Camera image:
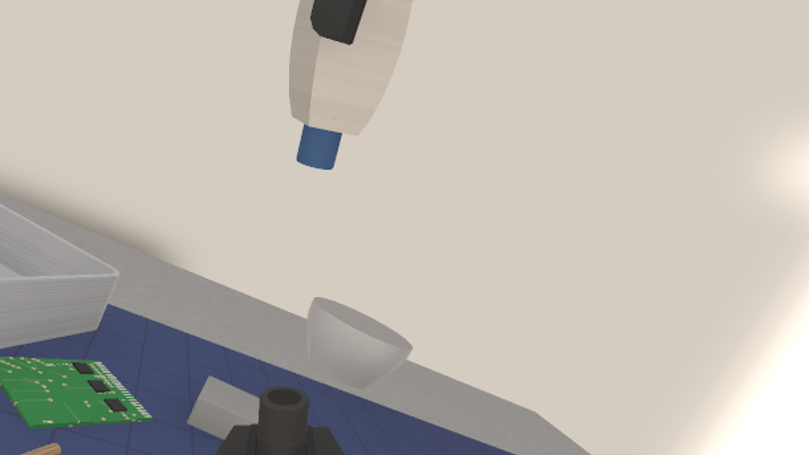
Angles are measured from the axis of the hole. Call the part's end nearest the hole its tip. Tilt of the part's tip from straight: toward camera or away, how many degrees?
Away, 6°

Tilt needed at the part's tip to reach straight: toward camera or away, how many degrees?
Toward, 6°

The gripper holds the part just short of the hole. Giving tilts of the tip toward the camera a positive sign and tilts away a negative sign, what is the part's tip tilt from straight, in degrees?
-6°

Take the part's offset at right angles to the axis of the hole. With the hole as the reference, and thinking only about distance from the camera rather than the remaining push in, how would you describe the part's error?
Closer to the camera than the target

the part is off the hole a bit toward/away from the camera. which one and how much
toward, 1 mm

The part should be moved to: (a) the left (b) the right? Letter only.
a

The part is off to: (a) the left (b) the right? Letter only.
b

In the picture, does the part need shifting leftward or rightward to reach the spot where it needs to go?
It needs shifting leftward.

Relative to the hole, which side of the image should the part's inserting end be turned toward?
Right
